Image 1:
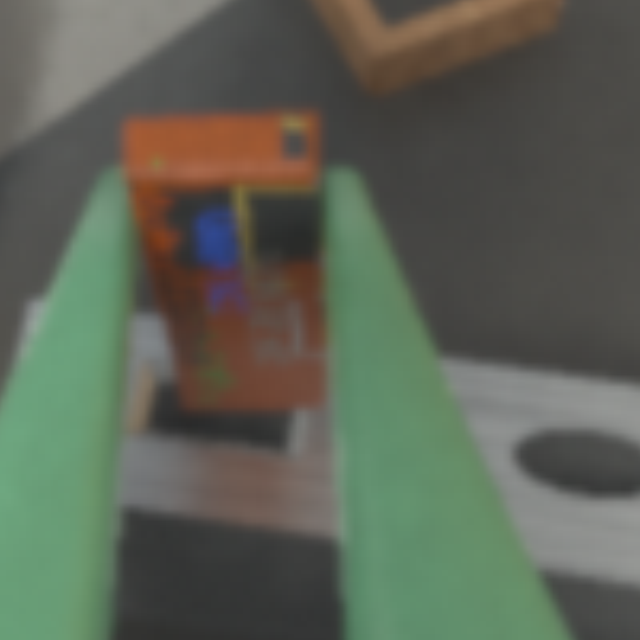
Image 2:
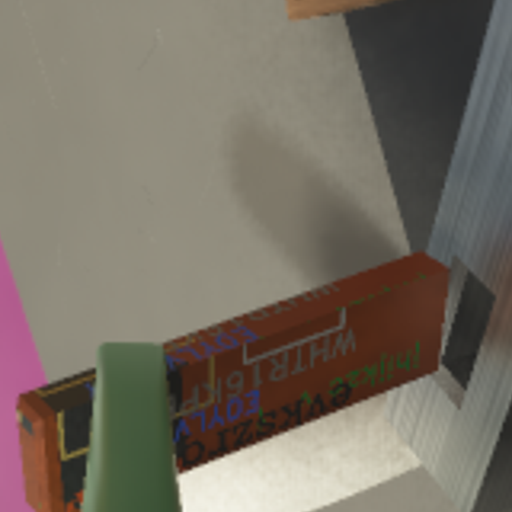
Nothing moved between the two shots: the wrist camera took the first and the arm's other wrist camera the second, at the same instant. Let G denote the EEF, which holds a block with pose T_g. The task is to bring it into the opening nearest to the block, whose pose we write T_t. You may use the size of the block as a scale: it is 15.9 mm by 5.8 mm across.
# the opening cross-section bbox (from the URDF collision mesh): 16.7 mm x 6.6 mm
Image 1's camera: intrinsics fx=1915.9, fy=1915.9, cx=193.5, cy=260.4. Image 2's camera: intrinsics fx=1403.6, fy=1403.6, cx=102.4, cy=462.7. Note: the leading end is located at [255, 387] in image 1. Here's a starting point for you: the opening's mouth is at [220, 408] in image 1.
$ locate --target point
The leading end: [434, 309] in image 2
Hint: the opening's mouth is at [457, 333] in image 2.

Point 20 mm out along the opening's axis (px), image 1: [215, 326]
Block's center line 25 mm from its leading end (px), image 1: [244, 304]
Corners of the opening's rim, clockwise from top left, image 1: [153, 372], [297, 393], [288, 445], [142, 424]
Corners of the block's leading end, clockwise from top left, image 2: [430, 257], [450, 269], [439, 360], [420, 347]
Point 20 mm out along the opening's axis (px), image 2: [329, 366]
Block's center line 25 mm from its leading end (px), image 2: [282, 367]
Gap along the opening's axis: 3.5 mm
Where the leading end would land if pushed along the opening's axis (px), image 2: [457, 304]
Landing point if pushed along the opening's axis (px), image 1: [256, 401]
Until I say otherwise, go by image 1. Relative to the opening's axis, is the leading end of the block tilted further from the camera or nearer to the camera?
Further
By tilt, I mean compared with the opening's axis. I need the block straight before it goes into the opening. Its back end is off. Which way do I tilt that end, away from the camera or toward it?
Away from the camera.
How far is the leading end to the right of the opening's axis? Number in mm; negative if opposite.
4.1
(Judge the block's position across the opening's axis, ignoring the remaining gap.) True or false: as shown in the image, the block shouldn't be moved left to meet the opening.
False
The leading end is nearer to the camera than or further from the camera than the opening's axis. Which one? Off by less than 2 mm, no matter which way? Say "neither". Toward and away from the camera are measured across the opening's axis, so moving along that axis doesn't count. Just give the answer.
neither
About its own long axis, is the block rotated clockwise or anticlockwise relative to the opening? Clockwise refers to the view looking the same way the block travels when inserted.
Anticlockwise
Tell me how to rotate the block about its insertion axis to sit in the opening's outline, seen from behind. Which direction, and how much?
Clockwise, 10 degrees
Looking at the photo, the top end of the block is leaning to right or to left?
left
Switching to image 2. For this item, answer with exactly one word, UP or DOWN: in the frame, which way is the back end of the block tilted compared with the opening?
DOWN
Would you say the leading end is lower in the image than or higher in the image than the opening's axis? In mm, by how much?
3.9 mm higher
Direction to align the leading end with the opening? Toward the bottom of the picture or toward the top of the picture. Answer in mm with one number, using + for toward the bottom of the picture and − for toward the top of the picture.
3.9
